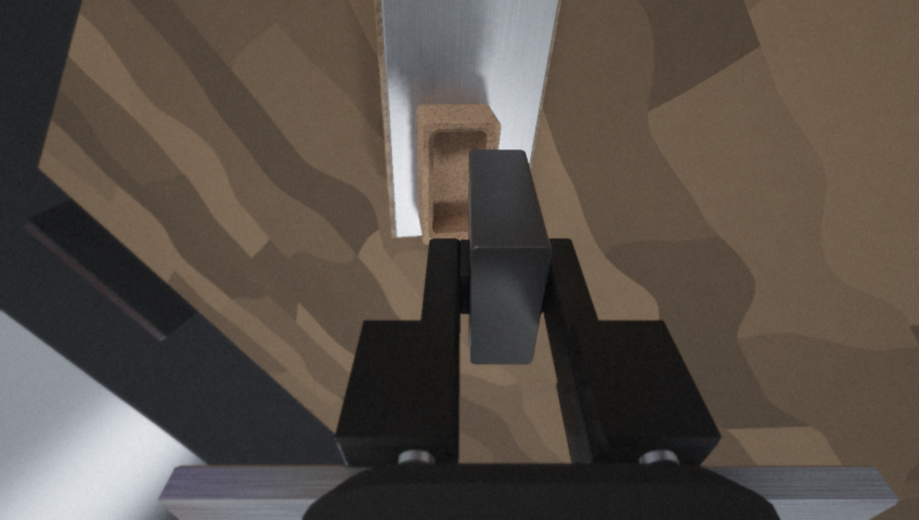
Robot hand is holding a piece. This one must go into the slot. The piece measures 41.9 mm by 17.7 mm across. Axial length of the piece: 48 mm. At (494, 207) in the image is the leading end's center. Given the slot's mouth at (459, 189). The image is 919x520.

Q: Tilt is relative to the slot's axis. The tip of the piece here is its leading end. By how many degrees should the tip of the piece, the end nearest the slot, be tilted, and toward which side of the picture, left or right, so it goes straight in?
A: 10° to the left
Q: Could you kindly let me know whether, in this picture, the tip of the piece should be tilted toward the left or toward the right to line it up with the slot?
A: The tip should be tilted toward the left.
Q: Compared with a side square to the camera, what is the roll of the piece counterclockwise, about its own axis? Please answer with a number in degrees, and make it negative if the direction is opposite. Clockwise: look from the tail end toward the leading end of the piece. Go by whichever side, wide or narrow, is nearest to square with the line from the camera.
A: -8
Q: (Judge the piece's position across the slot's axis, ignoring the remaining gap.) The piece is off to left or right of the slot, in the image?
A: Right
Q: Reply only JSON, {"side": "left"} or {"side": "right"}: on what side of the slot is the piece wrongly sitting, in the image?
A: {"side": "right"}
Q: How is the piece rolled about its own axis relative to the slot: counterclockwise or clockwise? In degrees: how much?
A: counterclockwise, 3°
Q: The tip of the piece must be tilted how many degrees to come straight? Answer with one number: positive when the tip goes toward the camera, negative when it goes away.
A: +5°
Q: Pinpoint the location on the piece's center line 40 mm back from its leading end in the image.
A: (503, 290)
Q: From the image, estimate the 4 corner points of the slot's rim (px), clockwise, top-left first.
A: (434, 134), (489, 133), (479, 233), (433, 236)
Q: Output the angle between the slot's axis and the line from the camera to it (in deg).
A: 32°
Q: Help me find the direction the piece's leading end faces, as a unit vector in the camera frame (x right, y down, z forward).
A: [0.00, -0.64, 0.77]
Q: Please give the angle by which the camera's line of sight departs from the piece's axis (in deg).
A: 33°
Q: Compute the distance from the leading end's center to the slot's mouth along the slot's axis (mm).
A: 21.4 mm
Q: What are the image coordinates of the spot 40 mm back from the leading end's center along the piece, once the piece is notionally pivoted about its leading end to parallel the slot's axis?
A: (531, 290)
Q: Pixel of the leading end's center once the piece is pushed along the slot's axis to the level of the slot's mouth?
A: (480, 176)
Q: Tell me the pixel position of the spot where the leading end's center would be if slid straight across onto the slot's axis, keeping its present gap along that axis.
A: (470, 221)
